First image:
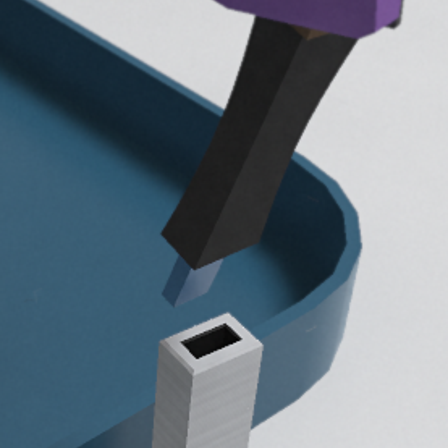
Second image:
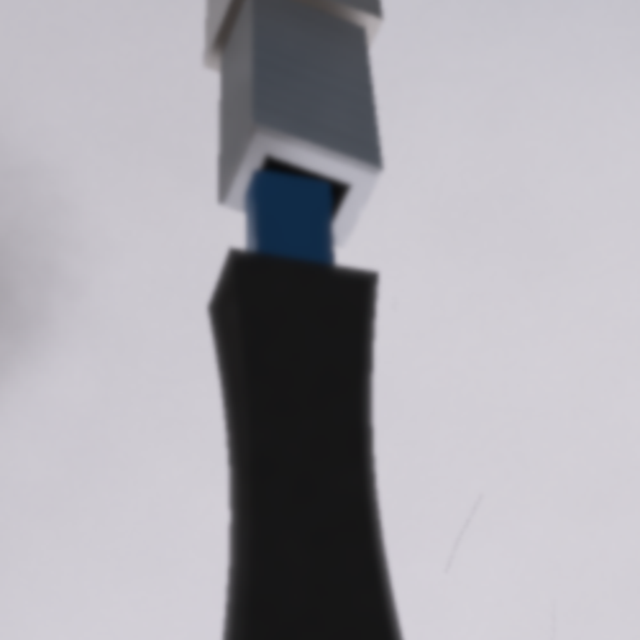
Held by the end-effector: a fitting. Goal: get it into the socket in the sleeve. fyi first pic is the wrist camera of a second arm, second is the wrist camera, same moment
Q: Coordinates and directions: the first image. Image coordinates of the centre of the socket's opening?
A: (211, 340)
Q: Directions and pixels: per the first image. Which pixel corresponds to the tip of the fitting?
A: (184, 294)
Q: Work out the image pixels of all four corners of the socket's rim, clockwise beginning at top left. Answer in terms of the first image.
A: (182, 342), (225, 324), (240, 338), (197, 357)
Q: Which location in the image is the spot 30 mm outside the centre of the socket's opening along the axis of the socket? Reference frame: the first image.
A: (235, 118)
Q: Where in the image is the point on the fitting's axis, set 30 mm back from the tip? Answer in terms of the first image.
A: (279, 90)
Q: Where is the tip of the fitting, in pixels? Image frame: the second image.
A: (287, 186)
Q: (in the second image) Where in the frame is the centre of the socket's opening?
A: (299, 189)
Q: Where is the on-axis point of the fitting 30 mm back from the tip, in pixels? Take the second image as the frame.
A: (305, 554)
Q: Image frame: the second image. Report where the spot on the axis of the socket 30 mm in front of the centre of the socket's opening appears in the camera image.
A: (312, 441)
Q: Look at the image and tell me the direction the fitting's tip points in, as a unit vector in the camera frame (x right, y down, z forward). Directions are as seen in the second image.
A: [0.00, -0.85, 0.52]
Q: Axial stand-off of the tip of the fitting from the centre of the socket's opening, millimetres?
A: 6.1 mm
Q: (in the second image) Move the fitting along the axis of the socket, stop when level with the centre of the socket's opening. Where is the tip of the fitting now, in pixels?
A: (285, 144)
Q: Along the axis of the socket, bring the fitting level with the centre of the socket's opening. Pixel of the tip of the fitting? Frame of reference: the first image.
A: (180, 333)
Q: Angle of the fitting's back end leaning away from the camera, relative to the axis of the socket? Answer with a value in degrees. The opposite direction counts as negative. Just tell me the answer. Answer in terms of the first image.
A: -6.5
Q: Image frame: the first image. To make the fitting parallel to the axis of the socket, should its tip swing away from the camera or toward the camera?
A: Toward
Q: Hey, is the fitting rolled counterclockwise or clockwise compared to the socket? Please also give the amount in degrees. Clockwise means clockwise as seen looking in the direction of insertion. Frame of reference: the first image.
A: Counterclockwise, 7.0°
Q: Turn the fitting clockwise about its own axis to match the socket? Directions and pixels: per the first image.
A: Yes
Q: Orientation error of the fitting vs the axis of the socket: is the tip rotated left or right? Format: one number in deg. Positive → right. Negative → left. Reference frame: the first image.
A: -14.3
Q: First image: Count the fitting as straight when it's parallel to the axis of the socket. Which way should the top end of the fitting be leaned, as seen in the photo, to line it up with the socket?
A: Left
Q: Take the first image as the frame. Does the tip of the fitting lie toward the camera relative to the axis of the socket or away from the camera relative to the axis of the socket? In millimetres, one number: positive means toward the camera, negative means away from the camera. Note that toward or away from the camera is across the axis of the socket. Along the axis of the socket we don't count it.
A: -0.8
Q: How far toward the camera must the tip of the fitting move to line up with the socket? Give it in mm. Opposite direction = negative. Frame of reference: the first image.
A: 0.8
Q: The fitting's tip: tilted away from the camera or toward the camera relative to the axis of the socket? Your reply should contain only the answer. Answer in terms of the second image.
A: Toward
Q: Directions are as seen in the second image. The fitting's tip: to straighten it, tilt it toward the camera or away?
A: Away, by 15.7°.
